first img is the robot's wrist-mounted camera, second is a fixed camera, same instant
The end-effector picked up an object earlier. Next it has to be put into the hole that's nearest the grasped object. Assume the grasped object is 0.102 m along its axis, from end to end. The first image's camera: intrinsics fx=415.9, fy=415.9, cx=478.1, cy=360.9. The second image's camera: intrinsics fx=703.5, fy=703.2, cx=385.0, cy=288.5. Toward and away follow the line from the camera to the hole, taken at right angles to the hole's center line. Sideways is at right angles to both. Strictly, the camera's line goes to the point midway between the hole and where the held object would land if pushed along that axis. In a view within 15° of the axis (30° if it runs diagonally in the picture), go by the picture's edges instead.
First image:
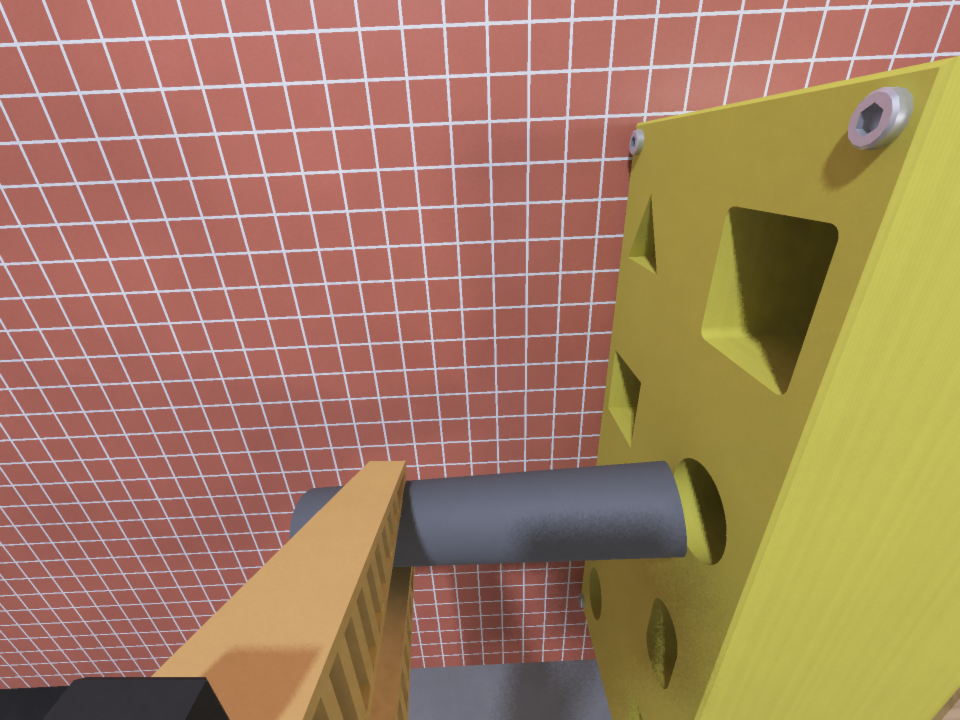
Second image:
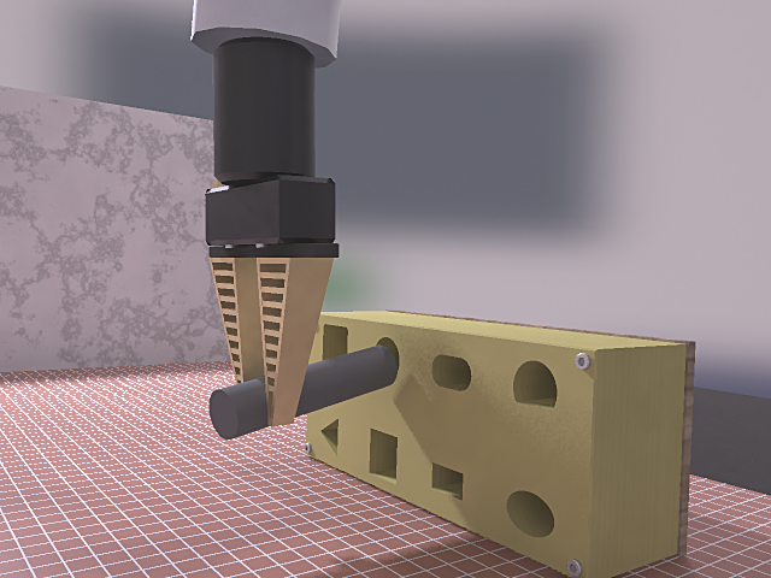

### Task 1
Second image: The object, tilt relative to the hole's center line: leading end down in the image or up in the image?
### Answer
Up

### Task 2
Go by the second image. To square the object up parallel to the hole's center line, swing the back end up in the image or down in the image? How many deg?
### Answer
Up, 10°

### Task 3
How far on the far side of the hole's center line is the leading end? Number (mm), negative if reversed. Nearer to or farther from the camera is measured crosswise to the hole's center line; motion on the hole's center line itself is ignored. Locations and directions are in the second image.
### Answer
-1.7

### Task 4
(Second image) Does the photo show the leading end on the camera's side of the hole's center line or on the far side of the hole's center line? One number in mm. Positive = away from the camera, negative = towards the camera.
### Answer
-1.7

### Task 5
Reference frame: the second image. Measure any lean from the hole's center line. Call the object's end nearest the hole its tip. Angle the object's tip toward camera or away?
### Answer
toward

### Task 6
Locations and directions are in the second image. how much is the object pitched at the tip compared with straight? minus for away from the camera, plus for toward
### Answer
-9°
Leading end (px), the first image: [672, 507]
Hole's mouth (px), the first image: [696, 509]
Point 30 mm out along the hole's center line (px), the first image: [574, 514]
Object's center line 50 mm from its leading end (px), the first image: [481, 517]
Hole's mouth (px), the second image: [386, 359]
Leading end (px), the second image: [382, 365]
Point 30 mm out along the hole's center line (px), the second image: [340, 361]
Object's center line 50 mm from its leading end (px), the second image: [312, 387]
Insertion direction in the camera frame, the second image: [0.81, 0.01, 0.58]
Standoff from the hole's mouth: 4.1 mm
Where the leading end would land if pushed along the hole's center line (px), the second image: [388, 365]
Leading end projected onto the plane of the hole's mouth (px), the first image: [688, 506]
